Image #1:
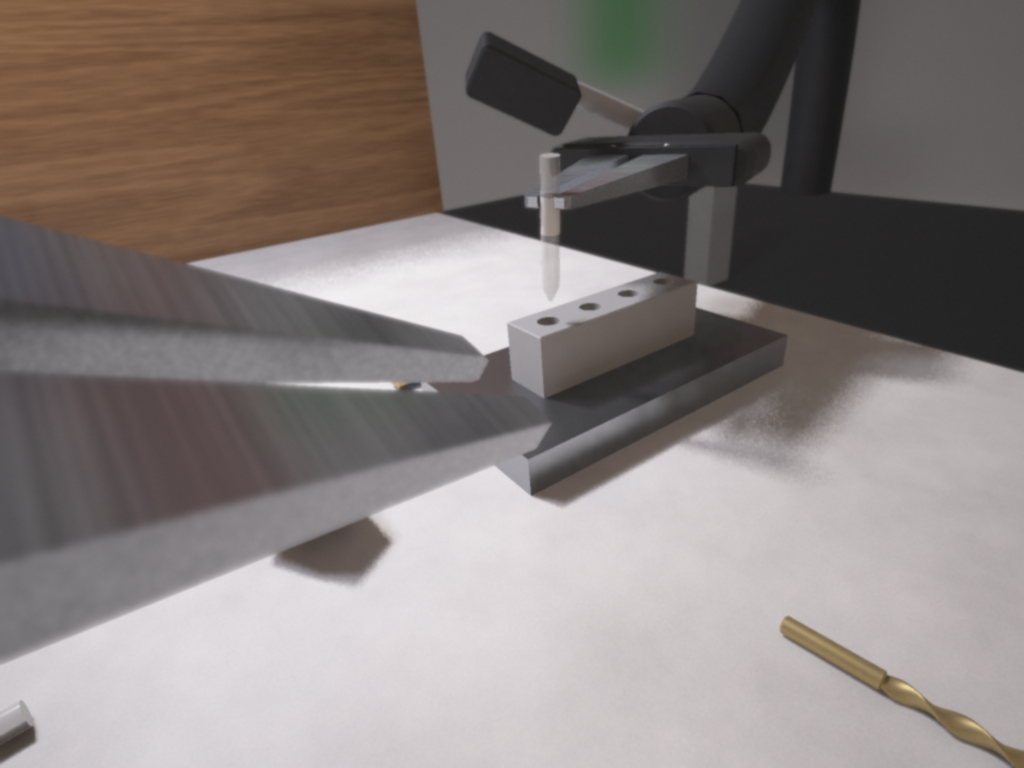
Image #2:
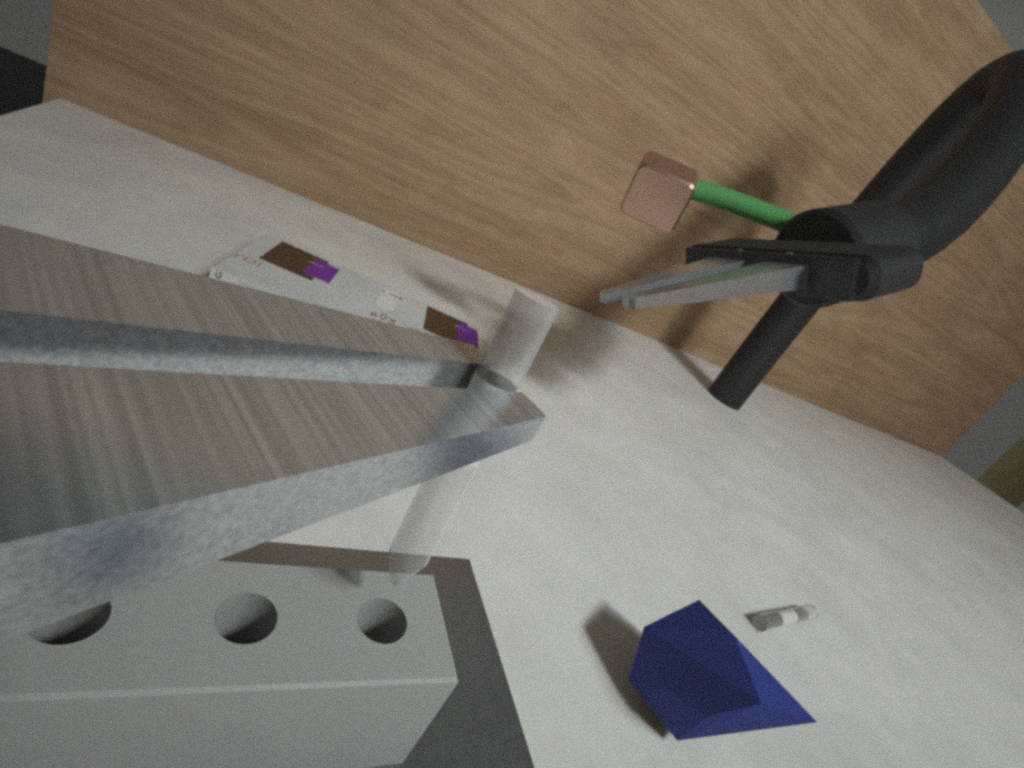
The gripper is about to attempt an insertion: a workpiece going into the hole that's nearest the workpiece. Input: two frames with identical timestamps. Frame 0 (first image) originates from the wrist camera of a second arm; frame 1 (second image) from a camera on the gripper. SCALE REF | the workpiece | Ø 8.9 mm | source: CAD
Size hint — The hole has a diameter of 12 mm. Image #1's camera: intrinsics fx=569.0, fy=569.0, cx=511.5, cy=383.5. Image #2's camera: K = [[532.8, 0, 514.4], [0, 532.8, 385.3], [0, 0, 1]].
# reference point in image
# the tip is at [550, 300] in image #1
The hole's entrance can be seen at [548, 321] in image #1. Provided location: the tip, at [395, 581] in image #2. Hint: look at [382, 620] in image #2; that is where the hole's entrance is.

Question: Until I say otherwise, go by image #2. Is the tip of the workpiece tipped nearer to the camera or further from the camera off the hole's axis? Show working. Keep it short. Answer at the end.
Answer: Tip at [395, 581]
50 mm back along its center line: [490, 392]
If it were straight, that would be at [493, 403]
The difference has a component of 9.8 px further from the camera
At about 2.14 px/mm, that's 9.8 / 2.14 = 4.6 mm
Its top leans asin(4.6 / 50) = 5° that way, so its tip points nearer to the camera
Answer: nearer

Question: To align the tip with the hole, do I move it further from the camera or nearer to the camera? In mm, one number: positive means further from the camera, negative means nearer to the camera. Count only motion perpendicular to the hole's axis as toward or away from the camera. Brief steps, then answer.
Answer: Image #2: tip at [395, 581], hole at [382, 620]
Image #1: tip at [550, 300], hole at [548, 321]
Let g be the gap along the axis, d the offset away from image #2's camera, and s the offset to the right in image #2
s ≈ -1.7 mm
In image #2 it looks 7.9 mm out along the axis: 0.66 g + 0.75 d + 0.01 s = 7.9
In image #1 it looks 10.4 mm out along the axis: 0.93 g - 0.37 d - 0.03 s = 10.4
Solving: g = 11.4 mm, d = 0.6 mm
Answer: -0.6
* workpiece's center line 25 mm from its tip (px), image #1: [550, 253]
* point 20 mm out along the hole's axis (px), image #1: [546, 284]
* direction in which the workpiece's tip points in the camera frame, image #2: [-0.44, 0.85, 0.29]
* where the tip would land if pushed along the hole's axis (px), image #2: [376, 614]
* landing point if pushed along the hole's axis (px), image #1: [551, 321]
